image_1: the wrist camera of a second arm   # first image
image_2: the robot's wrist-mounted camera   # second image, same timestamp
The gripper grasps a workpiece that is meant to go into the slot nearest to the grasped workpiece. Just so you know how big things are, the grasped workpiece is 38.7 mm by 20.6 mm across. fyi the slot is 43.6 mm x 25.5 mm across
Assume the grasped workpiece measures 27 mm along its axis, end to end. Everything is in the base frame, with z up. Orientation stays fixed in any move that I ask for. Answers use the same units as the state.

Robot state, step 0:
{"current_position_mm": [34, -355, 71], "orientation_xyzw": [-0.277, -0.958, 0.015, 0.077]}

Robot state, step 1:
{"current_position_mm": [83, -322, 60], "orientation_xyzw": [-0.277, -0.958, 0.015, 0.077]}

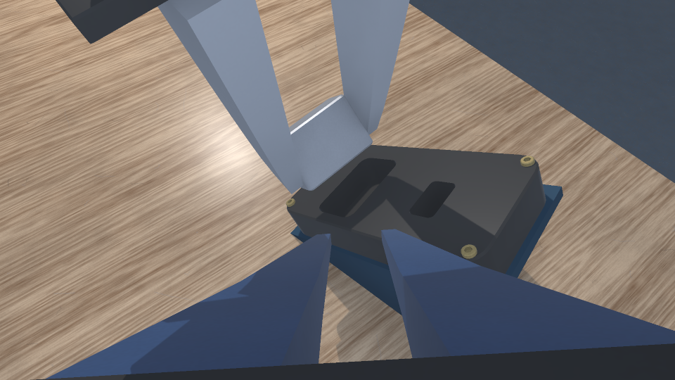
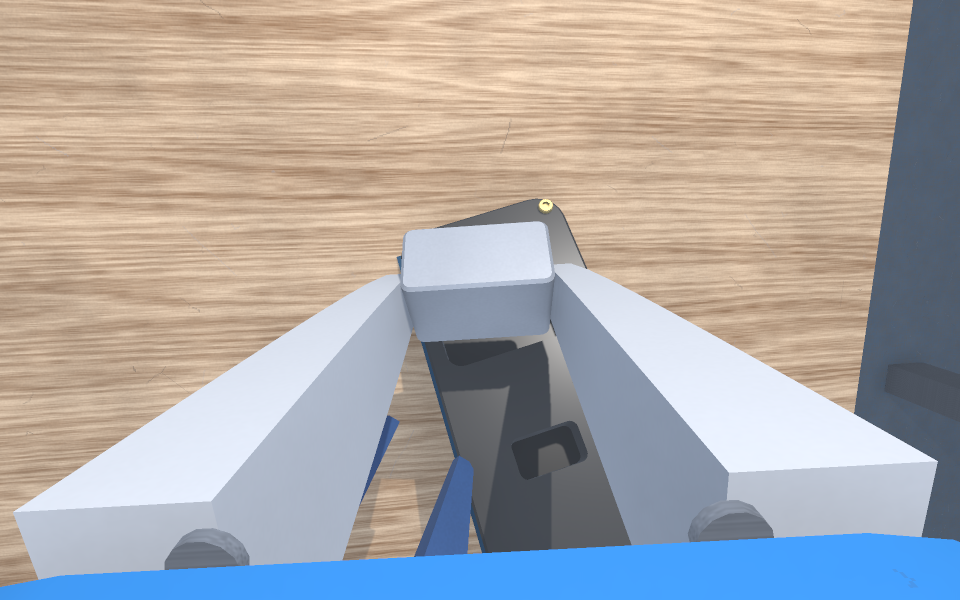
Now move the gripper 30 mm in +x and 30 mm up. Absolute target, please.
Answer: [113, -322, 90]

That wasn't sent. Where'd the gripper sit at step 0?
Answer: [34, -355, 71]
